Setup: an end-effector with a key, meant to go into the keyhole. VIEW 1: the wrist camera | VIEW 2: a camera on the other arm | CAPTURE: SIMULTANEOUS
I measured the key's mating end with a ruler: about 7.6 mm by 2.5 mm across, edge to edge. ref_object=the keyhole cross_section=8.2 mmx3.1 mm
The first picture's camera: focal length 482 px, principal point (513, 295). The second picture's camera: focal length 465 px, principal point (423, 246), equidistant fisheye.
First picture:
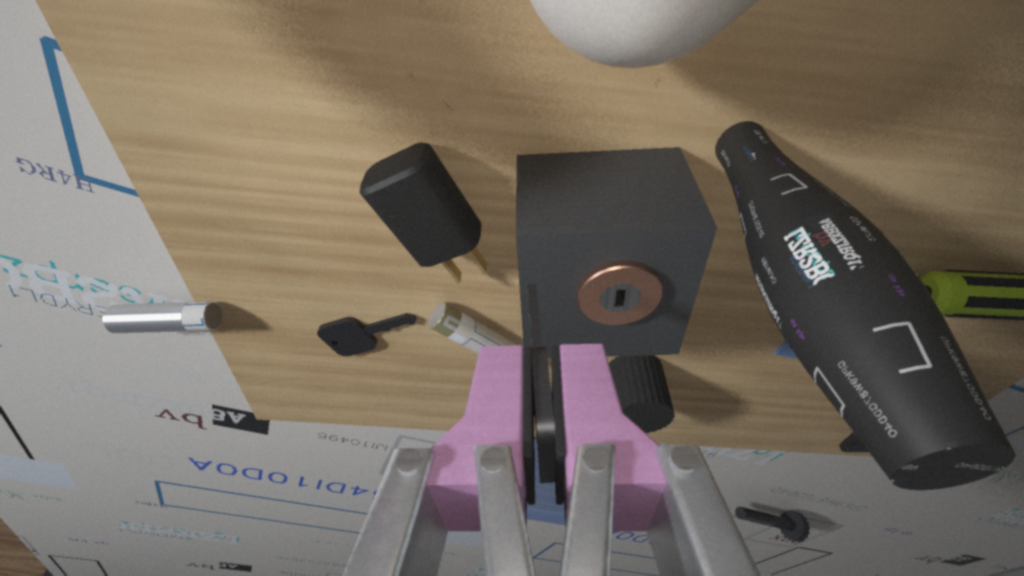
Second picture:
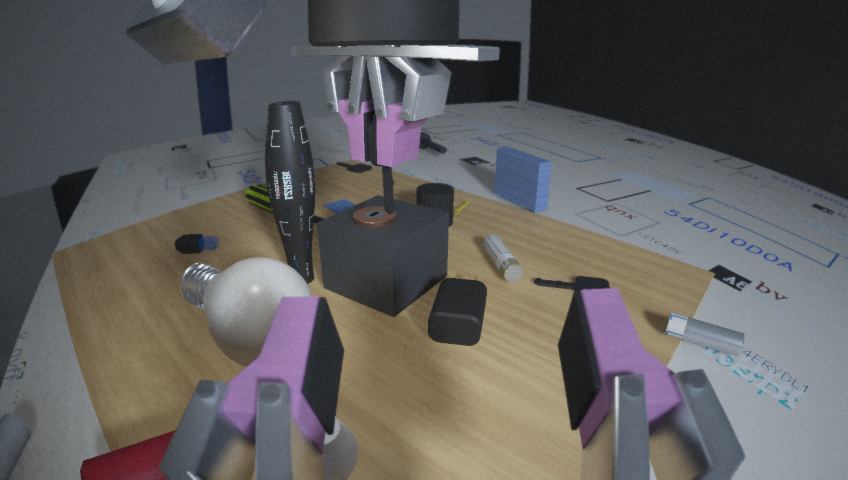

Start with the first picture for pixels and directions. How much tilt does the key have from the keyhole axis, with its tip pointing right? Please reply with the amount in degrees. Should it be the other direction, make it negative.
-3
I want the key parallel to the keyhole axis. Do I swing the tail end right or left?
left
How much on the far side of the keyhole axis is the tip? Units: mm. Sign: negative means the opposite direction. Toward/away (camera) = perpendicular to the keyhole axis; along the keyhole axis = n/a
-23.4
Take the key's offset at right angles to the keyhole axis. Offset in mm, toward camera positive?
23.4 mm
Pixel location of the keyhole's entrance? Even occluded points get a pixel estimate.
(620, 298)
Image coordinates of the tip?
(531, 287)
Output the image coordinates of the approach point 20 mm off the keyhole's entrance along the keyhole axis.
(629, 345)
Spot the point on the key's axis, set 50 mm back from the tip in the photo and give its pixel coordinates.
(546, 451)
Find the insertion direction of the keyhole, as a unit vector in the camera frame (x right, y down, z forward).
[0.01, -0.71, 0.70]
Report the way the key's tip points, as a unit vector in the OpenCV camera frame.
[-0.04, -0.71, 0.70]
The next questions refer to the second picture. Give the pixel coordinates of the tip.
(391, 213)
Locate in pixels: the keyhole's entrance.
(374, 214)
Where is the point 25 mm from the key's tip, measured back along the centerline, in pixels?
(388, 169)
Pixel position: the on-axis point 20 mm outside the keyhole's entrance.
(373, 184)
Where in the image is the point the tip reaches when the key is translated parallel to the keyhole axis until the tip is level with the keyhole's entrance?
(391, 235)
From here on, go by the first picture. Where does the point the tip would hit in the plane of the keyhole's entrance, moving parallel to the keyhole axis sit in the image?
(530, 256)
